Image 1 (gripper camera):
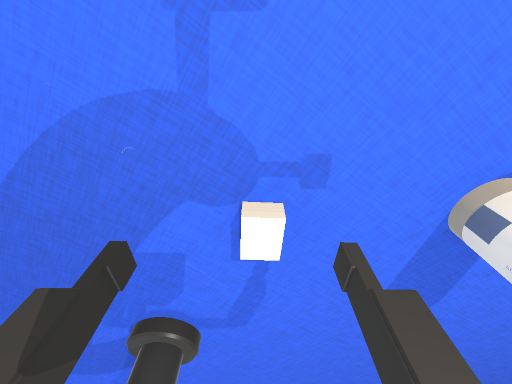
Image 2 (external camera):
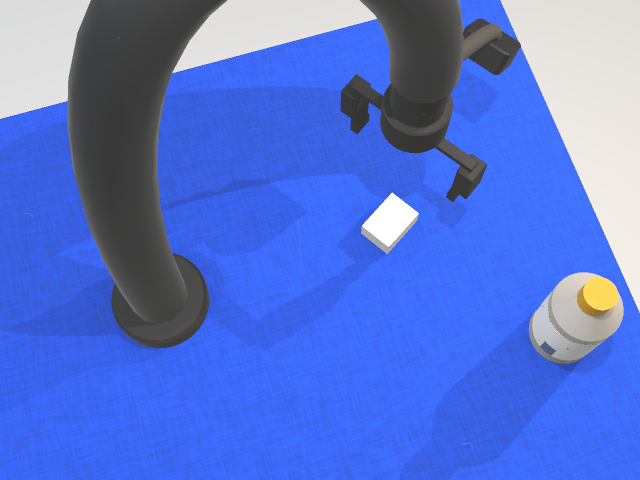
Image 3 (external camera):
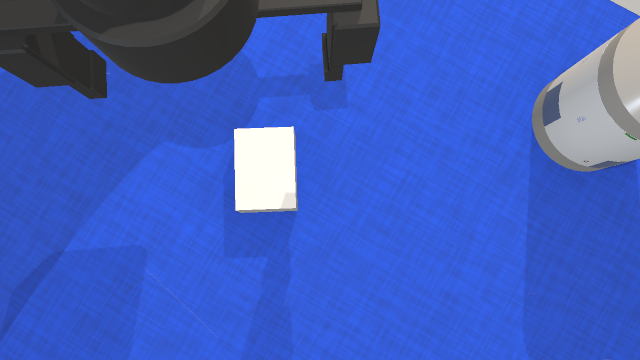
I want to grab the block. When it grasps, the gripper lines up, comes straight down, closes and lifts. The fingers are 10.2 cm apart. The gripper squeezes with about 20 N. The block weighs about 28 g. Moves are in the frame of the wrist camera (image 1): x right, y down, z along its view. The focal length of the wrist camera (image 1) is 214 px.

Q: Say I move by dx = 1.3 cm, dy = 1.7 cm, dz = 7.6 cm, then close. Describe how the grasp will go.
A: It's held firmly, and lifts cleanly.
